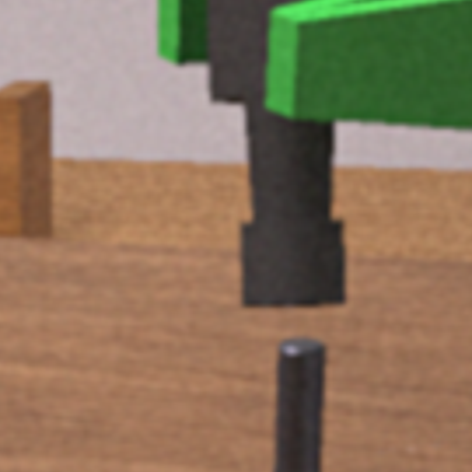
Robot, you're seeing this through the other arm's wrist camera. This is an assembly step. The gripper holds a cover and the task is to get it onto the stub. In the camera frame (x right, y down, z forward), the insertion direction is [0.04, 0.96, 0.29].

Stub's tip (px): (302, 343)
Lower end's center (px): (293, 307)
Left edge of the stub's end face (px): (277, 342)
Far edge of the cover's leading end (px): (294, 307)
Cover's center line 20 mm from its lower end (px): (289, 108)
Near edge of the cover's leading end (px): (292, 306)
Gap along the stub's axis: 7.3 mm
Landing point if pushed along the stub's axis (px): (290, 375)
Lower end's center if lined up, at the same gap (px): (304, 278)

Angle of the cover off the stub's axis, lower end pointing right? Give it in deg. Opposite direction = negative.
+3

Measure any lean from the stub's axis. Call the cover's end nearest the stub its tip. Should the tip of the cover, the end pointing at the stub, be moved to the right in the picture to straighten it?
No

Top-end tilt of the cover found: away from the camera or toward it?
The top end is tilted 16° away from the camera.

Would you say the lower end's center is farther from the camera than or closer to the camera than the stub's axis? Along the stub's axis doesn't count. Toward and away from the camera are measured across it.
Closer

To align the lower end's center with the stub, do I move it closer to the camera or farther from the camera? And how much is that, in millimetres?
11.3 mm farther
